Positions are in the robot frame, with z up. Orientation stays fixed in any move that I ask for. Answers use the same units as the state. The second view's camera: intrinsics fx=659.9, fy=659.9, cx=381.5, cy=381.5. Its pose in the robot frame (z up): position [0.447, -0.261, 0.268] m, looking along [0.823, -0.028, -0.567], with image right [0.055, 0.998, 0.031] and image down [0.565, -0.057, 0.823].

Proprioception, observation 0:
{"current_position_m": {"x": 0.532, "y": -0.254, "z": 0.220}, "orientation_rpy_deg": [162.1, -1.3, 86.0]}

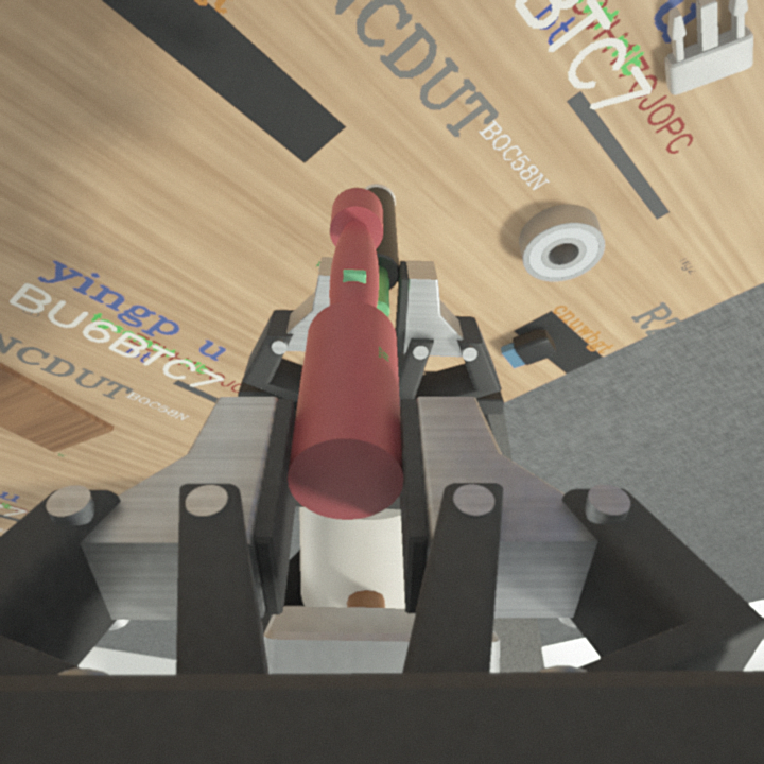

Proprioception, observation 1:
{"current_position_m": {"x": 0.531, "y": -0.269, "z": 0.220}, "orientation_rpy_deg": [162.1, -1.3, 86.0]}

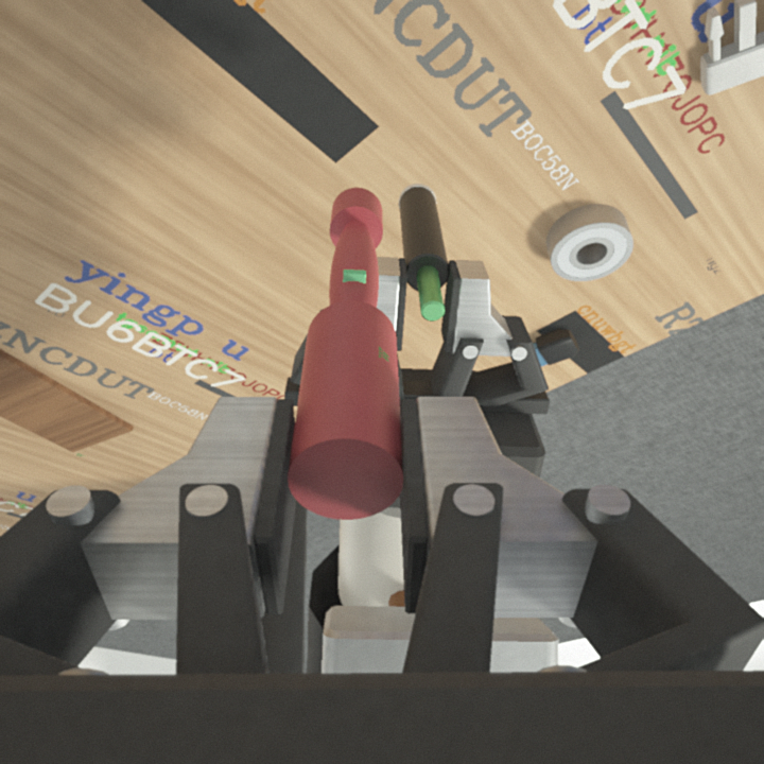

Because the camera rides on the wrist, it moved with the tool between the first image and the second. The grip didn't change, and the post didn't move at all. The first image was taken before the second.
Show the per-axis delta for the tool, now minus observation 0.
{"x": -0.001, "y": -0.015, "z": 0.000}
